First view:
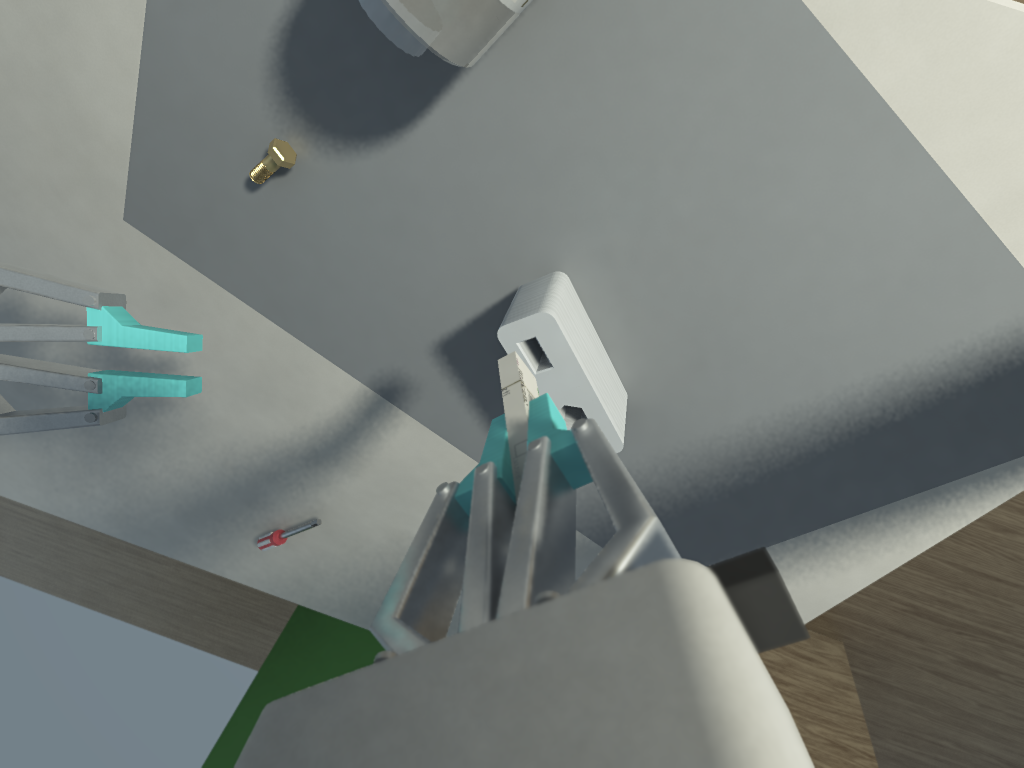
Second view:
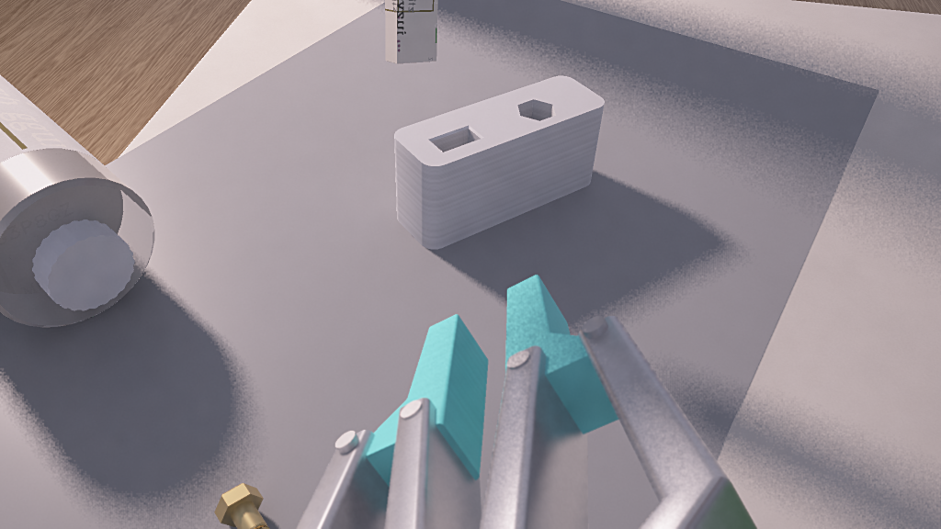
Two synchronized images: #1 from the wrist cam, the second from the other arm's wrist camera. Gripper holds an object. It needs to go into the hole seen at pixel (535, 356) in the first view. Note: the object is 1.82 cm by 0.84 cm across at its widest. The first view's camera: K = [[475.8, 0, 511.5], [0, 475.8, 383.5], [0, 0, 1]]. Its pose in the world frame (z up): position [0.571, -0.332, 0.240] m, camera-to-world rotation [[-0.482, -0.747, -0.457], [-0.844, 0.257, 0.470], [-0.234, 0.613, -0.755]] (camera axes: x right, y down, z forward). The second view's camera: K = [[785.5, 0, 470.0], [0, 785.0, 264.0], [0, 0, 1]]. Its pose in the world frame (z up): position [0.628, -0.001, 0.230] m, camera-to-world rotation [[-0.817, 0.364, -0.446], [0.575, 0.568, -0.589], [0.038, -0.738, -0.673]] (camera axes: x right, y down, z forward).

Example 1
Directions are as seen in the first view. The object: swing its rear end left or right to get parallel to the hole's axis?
left
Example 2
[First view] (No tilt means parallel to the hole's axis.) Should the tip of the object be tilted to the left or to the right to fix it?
The tip should be tilted to the right.
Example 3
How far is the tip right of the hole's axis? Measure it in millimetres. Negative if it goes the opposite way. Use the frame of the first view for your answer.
-6
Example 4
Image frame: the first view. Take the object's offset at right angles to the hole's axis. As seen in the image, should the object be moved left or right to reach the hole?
Right
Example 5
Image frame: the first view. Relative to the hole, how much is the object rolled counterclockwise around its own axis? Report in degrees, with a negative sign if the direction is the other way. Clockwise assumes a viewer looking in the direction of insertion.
+0.3
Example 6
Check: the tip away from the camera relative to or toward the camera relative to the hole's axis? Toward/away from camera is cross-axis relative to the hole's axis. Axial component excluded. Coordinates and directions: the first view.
toward
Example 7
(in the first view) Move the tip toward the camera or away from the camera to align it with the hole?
away
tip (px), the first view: (517, 369)
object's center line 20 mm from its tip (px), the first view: (522, 400)
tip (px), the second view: (411, 61)
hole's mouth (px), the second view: (456, 138)
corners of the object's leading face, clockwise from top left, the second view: (385, 60), (424, 58), (436, 61), (396, 64)
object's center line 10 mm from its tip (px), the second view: (411, 34)
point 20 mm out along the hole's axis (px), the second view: (457, 96)
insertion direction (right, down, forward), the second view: [-0.04, 0.74, 0.67]
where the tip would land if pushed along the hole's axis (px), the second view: (412, 141)
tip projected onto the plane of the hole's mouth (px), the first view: (534, 324)
